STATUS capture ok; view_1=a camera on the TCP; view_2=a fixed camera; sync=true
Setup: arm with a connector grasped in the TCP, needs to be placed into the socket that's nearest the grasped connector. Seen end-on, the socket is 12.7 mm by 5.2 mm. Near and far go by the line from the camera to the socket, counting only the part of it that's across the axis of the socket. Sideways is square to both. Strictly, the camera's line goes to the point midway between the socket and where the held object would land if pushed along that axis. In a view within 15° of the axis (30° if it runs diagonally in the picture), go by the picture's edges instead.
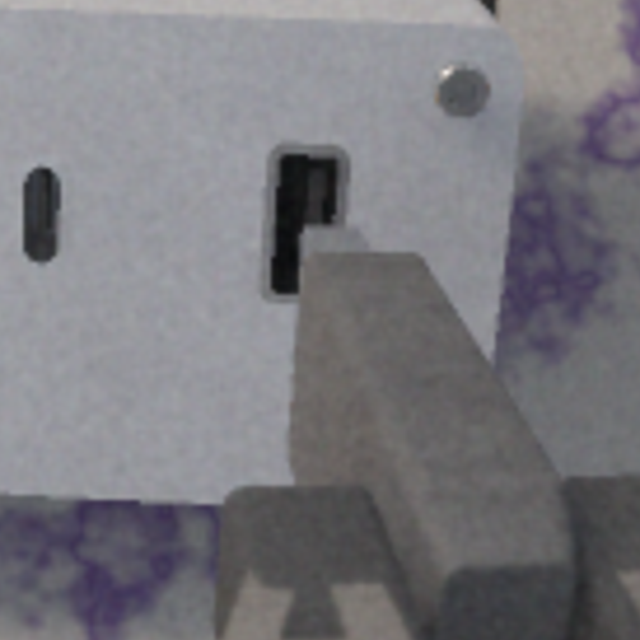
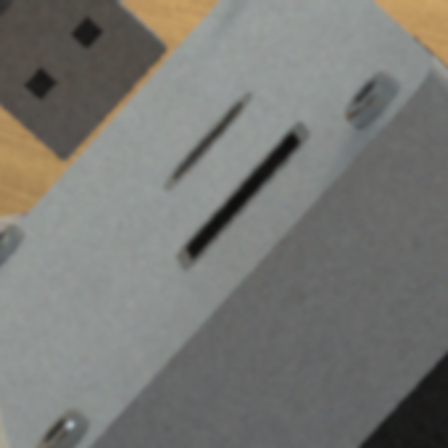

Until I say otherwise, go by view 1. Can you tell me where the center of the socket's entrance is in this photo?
[304, 225]
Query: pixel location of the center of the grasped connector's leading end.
[325, 296]
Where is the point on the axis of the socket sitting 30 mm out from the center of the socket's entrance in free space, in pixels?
[335, 373]
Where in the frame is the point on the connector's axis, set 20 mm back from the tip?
[375, 407]
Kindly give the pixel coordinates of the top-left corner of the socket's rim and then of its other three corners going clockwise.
[278, 154], [339, 156], [328, 295], [269, 293]
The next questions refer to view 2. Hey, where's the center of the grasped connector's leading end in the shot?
[112, 99]
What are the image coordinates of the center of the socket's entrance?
[242, 195]
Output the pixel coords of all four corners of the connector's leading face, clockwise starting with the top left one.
[159, 36], [170, 49], [65, 164], [56, 149]
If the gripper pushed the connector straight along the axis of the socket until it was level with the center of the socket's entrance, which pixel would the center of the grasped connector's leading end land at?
[234, 209]
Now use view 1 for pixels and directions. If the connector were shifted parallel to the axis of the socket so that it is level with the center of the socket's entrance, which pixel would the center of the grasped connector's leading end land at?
[312, 238]
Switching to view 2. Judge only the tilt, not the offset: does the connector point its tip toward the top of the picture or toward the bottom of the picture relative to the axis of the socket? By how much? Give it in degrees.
0 degrees
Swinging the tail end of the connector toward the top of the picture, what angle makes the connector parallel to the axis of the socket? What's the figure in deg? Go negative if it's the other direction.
0
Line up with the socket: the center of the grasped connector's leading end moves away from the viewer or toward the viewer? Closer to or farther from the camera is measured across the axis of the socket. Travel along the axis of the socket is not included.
Away
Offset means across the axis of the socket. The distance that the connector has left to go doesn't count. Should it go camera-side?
No.
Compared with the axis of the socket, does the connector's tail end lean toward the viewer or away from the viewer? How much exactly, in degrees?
Toward, 5 degrees
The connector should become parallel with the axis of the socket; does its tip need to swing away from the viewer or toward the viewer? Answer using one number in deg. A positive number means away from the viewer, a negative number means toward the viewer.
-5
